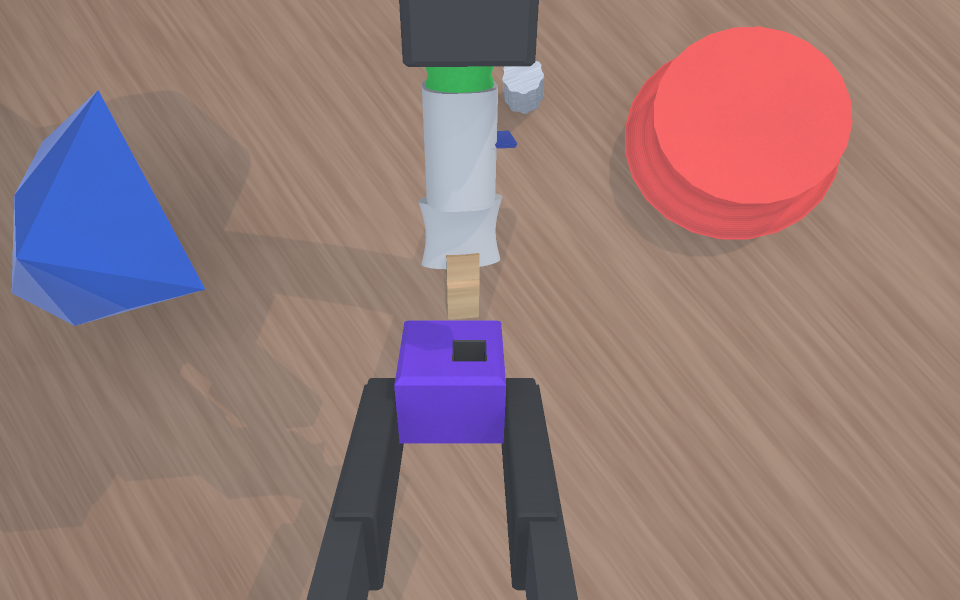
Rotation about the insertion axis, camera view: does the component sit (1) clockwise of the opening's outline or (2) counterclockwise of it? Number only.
2
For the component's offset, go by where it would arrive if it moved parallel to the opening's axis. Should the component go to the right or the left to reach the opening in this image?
The right
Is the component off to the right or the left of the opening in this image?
The left
